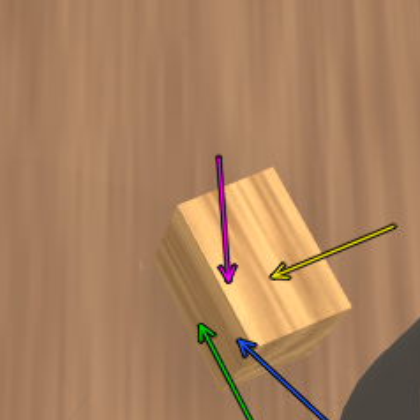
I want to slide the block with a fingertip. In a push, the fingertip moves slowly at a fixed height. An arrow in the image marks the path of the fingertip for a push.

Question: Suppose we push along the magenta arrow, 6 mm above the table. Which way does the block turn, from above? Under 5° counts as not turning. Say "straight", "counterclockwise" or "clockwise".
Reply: straight
